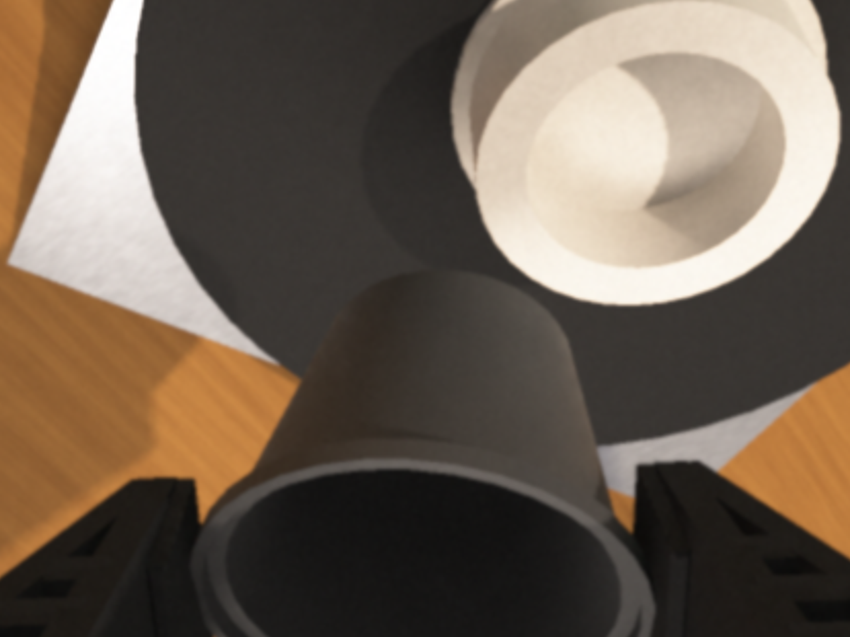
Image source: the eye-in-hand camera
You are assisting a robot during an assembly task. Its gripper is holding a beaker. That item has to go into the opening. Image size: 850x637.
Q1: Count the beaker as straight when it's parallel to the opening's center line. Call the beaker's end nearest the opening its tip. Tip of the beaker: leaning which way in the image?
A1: Right
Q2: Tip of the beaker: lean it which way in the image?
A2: Left
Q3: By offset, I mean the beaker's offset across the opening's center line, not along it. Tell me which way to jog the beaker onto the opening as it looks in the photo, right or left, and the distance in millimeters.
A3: Right, 24.4 millimeters
